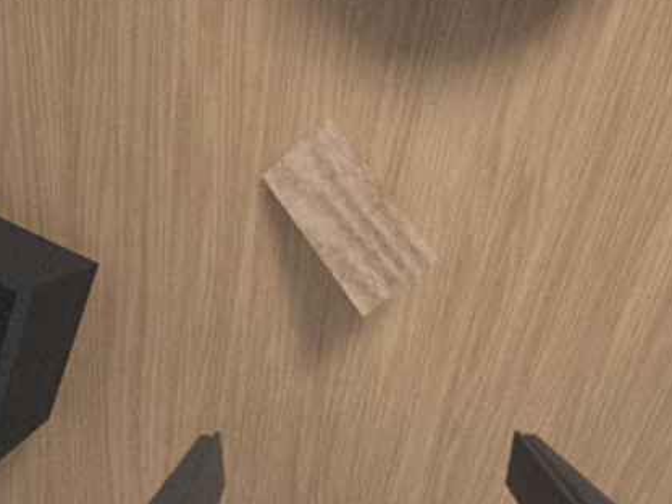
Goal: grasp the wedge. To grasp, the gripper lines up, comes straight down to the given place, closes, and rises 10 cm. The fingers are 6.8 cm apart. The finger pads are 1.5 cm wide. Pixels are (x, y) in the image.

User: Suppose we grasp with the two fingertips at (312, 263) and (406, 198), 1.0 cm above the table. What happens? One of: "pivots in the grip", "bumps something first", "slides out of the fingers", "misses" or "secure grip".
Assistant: secure grip
